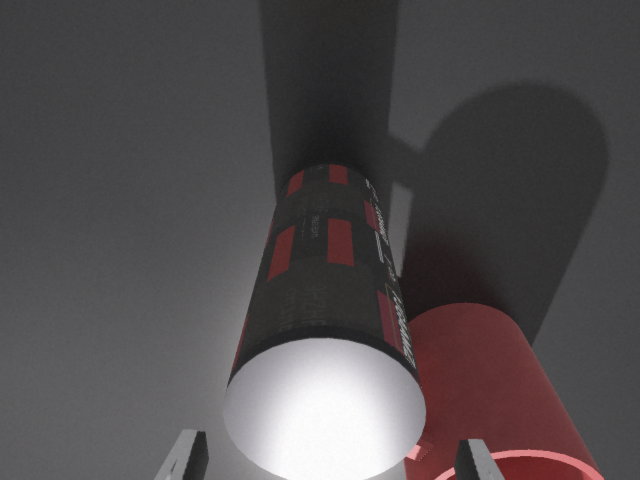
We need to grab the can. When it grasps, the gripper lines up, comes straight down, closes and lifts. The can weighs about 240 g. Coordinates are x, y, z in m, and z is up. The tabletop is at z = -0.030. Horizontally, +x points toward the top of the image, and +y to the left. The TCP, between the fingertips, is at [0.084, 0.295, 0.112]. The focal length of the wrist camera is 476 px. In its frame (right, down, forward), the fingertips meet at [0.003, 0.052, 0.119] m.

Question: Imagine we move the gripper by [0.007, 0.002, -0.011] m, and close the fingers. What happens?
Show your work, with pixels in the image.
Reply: Open fingertips: [206, 390] and [440, 398]
Their height above the table: 0.130 m
Way in: clear.
The fingers overlap it by 0.004 m from their tips.
Width at the pads: 0.052 m
Once gripped, the pads press on it head-on.
Weight: about 240 g
Center of mass: [326, 281], 0.005 m horizontally from the middle of where it's gripped
The pads can hold that.
Answer: It's held firmly, and lifts cleanly.

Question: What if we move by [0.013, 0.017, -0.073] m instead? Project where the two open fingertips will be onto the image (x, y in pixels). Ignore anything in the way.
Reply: [205, 256] and [370, 260]

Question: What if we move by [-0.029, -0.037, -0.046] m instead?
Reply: [346, 395] and [517, 400]

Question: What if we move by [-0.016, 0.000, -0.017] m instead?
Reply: [226, 434] and [435, 440]

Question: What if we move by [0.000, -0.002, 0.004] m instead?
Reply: [211, 457] and [467, 466]
